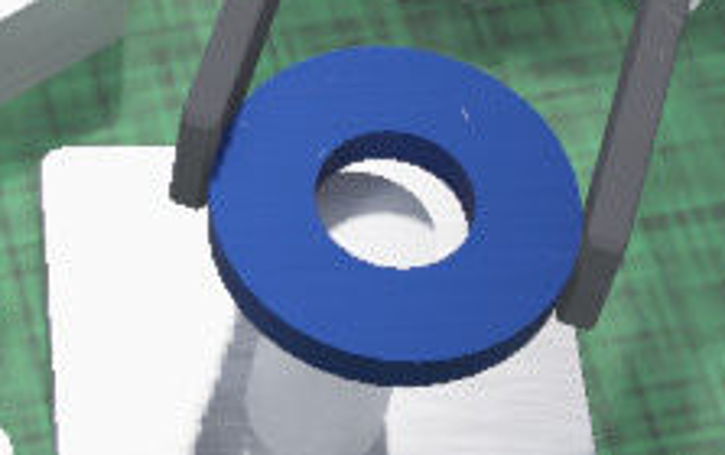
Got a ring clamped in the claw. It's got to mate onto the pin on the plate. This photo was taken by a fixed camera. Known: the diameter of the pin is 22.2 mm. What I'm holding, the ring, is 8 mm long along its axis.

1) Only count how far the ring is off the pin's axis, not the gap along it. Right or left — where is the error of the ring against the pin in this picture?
Right
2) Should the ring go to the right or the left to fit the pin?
It should go to the left.
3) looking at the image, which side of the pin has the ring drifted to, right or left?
right
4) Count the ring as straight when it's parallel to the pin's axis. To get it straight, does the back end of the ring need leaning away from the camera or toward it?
Toward the camera
